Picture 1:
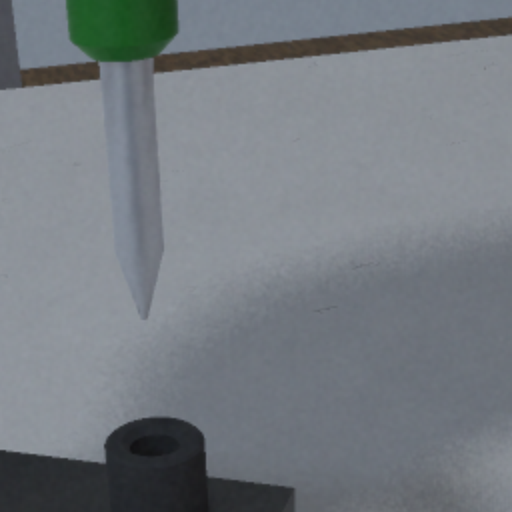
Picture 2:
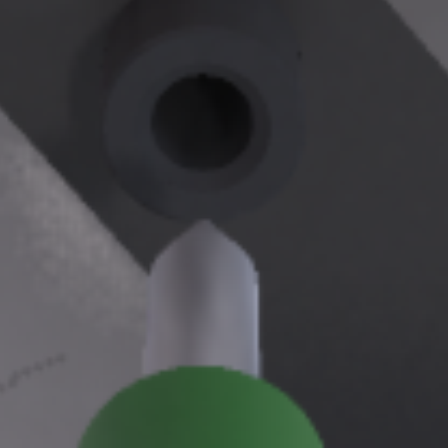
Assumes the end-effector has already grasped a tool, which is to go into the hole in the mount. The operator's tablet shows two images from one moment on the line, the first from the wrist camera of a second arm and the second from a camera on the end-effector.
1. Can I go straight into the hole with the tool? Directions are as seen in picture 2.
Yes. It's lined up and straight, so guide it straight in.
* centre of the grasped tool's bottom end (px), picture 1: (144, 318)
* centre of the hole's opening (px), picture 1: (154, 439)
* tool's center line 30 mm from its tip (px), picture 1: (126, 65)
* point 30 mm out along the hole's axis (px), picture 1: (136, 214)
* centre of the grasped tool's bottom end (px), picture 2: (203, 226)
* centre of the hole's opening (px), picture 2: (202, 128)
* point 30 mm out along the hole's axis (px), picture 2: (203, 315)
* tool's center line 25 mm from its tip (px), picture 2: (201, 410)
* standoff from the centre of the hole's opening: 16.9 mm
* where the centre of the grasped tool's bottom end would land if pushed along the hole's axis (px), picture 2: (203, 128)
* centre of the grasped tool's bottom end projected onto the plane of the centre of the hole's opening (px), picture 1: (153, 439)
